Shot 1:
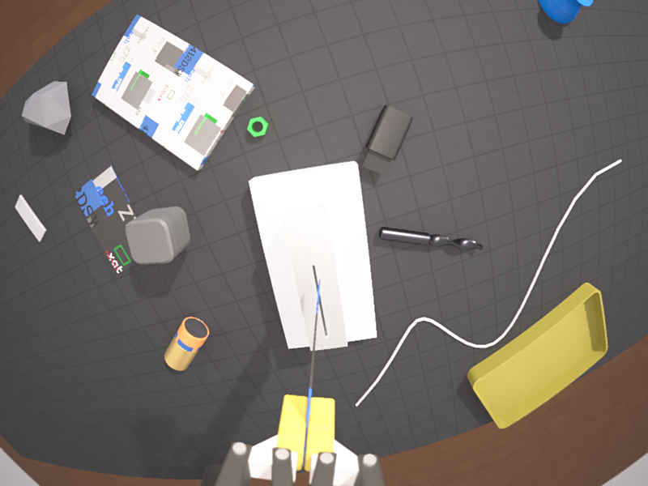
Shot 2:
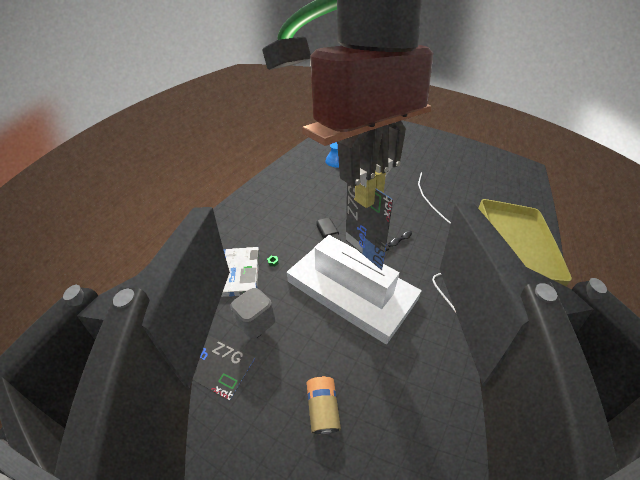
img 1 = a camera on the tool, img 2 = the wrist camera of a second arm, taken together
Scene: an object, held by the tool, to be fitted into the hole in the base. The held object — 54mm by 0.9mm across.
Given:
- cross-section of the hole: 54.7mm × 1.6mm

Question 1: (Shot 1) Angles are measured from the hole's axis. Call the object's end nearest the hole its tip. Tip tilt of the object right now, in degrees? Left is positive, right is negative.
-2.0°
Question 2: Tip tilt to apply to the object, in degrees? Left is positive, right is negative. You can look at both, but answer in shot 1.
+2.0°
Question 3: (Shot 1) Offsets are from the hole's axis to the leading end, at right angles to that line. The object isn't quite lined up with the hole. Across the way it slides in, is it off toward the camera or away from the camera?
away
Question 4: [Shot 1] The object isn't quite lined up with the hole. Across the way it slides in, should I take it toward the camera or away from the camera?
toward
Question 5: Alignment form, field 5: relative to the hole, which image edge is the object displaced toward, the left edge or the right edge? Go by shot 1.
Left edge
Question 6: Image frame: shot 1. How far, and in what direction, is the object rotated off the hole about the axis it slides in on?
13.8 degrees clockwise
